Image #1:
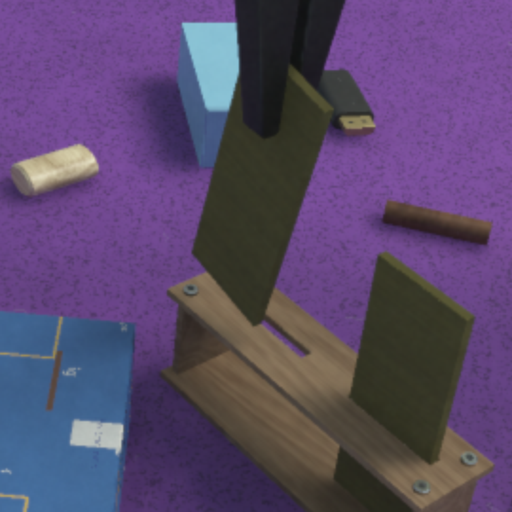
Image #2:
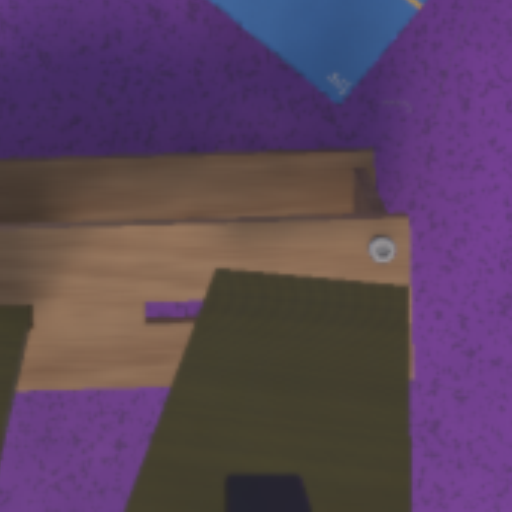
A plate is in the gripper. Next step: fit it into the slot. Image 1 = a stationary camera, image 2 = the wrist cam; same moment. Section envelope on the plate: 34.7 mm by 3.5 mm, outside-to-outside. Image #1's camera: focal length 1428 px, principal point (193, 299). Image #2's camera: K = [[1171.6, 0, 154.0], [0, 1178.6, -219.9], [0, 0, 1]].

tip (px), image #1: (226, 287)
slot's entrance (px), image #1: (270, 324)
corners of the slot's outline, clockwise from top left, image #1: (231, 297), (240, 293), (311, 352), (301, 357)
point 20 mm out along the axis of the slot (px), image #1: (277, 276)
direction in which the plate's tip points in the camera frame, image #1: [-0.18, 0.64, 0.75]
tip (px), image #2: (310, 285)
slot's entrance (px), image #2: (238, 310)
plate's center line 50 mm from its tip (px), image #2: (283, 439)
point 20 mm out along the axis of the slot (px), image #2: (245, 366)
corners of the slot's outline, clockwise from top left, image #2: (145, 303), (330, 297), (331, 318), (145, 324)
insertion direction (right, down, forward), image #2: [0.01, -0.03, 1.00]
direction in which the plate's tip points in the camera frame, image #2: [0.21, 0.00, 0.98]
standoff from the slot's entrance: 10.8 mm
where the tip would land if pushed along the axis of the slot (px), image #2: (303, 259)
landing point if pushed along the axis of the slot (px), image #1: (223, 313)
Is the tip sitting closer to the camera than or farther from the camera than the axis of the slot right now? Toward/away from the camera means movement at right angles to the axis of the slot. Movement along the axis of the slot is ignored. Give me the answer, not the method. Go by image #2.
closer
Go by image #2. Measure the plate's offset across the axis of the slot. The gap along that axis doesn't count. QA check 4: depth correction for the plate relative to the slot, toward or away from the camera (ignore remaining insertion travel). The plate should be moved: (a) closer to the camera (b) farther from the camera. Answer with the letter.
b
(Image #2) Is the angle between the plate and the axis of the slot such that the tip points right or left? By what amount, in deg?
right, 11°
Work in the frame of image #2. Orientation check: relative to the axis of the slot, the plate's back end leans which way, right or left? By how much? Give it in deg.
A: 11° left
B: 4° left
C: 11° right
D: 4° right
A
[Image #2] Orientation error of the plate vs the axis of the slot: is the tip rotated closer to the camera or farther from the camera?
farther
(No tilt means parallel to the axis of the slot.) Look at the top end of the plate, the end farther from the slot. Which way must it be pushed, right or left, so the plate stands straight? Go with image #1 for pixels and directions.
Left
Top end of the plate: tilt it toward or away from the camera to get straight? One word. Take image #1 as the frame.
away
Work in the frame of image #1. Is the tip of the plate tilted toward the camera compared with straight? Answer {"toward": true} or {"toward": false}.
{"toward": false}
